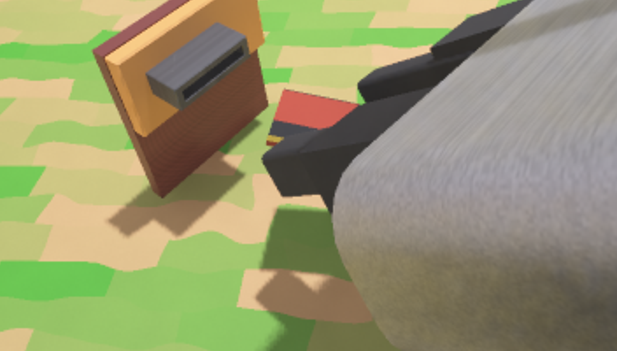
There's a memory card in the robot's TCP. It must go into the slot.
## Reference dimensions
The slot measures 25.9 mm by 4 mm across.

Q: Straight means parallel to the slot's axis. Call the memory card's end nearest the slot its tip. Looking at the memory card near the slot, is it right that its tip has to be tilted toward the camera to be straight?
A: No
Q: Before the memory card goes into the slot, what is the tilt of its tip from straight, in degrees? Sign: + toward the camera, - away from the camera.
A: +27°
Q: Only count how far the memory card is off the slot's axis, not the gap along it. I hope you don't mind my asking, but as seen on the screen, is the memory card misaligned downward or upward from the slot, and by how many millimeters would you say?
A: Downward, 3 mm
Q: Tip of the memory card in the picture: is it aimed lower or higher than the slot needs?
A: lower
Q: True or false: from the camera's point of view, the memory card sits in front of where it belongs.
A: False
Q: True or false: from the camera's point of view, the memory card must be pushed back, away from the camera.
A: False
